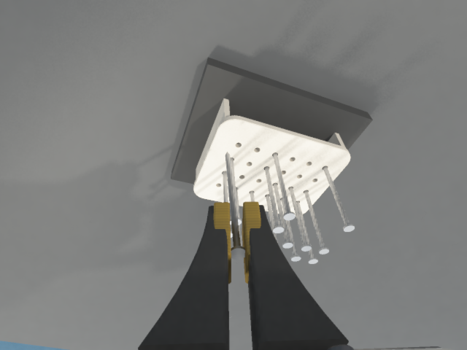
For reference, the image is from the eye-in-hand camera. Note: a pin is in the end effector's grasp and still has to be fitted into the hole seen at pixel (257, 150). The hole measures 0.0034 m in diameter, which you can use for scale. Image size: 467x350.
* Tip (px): [227, 151]
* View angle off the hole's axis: 41°
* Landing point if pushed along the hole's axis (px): [226, 138]
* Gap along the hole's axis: 11.2 mm
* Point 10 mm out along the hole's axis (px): [259, 162]
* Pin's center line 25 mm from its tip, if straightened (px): [229, 188]

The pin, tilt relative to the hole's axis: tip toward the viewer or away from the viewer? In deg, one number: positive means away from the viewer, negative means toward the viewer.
11

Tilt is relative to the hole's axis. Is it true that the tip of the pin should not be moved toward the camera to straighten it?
No
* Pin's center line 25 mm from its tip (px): [230, 180]

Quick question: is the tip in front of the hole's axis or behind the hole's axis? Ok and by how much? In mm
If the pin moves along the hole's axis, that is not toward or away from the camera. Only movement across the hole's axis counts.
In front, 10.7 mm

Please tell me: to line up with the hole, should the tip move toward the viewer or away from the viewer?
Away

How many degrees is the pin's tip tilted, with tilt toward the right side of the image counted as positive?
-2°

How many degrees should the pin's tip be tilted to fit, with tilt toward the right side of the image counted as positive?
2°
